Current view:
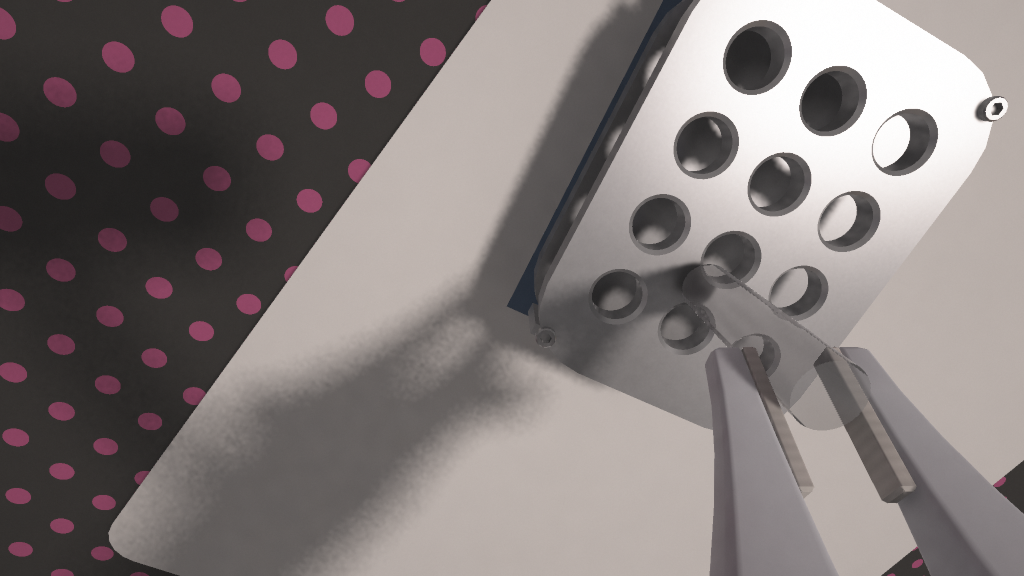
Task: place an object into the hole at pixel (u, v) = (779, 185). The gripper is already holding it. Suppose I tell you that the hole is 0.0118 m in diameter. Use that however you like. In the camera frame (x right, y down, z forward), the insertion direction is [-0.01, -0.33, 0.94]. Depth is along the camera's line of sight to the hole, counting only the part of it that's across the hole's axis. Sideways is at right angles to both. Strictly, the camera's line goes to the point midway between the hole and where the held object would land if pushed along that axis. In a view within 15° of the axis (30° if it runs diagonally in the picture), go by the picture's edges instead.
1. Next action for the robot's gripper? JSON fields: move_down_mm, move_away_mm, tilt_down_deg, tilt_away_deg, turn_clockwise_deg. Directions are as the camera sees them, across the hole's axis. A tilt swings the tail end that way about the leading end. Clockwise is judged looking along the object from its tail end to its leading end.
{"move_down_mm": -26.3, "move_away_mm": 2.6, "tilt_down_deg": 0, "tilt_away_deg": 0, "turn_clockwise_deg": 0}

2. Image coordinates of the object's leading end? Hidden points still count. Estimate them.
[704, 286]

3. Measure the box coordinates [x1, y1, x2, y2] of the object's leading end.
[682, 265, 726, 306]

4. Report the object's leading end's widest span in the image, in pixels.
46 px

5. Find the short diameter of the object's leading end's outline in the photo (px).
39 px

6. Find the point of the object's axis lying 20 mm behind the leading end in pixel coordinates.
[743, 320]

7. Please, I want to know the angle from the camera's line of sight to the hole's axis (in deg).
28.8°

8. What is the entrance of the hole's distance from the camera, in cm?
12.6 cm

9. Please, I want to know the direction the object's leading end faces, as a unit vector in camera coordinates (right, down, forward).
[-0.01, -0.33, 0.94]

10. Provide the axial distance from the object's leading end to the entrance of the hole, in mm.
2.1 mm

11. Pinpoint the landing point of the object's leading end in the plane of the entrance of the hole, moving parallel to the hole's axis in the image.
[701, 283]
